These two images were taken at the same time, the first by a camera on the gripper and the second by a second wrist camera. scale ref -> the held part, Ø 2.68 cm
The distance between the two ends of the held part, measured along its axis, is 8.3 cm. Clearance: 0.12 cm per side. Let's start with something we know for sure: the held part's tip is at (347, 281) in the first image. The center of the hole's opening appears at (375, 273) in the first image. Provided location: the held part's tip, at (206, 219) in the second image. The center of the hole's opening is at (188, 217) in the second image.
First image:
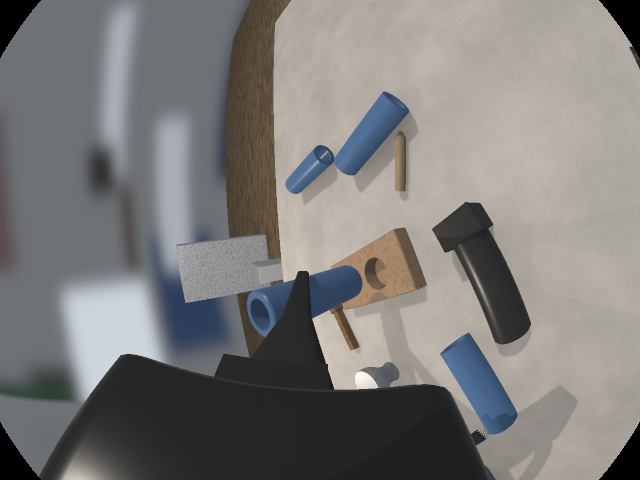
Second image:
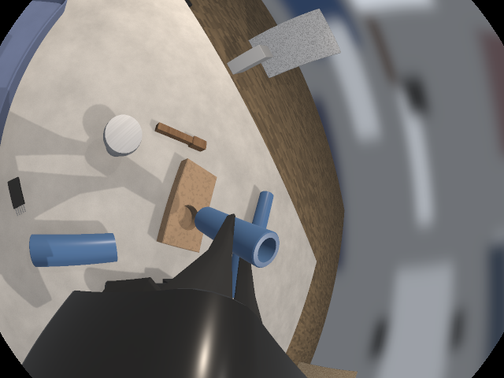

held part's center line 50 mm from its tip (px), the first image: (303, 299)
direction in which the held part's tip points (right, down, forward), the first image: [0.65, -0.08, 0.76]
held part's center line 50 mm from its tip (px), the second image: (236, 235)
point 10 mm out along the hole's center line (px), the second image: (193, 217)
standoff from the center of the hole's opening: 34 mm
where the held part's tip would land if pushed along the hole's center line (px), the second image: (188, 219)
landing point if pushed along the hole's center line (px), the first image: (377, 273)

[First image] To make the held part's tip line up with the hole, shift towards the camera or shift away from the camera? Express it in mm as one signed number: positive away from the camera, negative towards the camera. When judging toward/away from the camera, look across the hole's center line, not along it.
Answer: 2

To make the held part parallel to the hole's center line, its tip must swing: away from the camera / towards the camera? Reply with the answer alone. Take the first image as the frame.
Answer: towards

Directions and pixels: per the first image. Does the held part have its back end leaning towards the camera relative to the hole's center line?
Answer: yes

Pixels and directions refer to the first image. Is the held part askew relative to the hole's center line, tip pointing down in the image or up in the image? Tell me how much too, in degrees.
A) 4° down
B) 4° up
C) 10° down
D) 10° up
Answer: B

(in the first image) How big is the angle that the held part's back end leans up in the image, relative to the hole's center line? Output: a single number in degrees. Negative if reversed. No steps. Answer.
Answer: -4

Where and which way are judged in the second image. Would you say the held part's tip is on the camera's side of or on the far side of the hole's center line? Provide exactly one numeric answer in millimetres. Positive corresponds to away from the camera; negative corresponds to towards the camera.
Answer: 0

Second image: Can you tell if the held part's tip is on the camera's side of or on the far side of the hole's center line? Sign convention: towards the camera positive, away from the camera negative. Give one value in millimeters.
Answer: 0

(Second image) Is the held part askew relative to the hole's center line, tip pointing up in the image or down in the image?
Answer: up

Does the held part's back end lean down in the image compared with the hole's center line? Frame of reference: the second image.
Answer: yes
